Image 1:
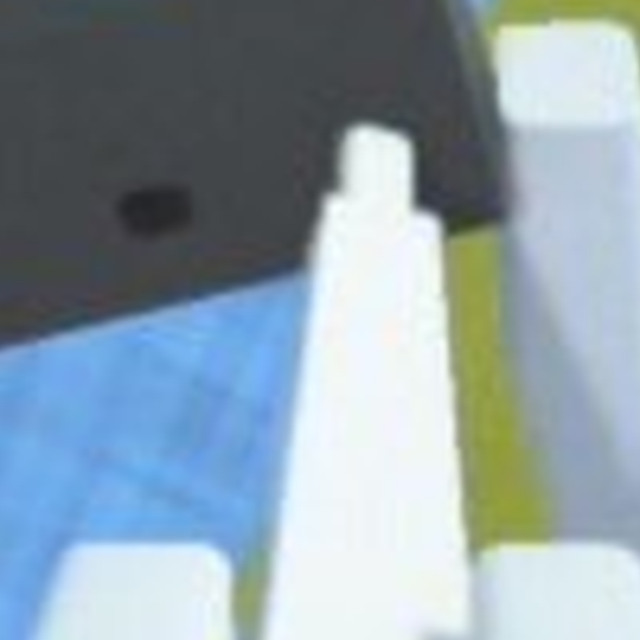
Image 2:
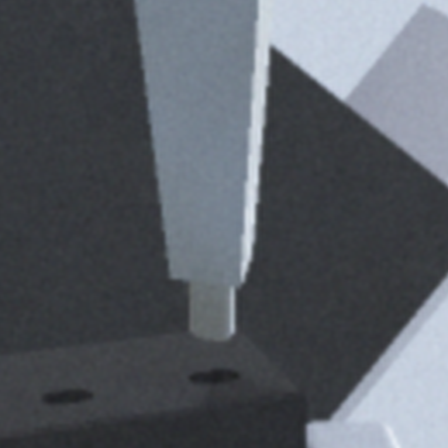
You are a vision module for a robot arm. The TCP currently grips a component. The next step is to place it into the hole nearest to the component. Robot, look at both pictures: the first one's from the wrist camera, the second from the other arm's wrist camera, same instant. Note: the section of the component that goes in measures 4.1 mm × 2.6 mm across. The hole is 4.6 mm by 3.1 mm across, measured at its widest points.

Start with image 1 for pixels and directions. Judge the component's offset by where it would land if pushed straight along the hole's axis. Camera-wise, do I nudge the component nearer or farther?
farther
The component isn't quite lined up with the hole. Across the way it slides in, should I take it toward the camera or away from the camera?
away
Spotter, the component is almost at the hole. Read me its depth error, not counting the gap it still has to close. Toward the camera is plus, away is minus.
+2 mm
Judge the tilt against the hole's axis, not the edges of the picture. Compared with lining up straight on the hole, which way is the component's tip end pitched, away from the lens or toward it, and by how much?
Toward the lens, 21°
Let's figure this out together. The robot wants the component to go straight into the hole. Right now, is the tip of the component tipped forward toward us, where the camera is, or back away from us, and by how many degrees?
Forward toward us, 21 degrees.
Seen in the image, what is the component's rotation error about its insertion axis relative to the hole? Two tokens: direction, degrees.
clockwise 31
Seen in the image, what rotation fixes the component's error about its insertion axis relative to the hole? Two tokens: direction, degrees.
anticlockwise 31
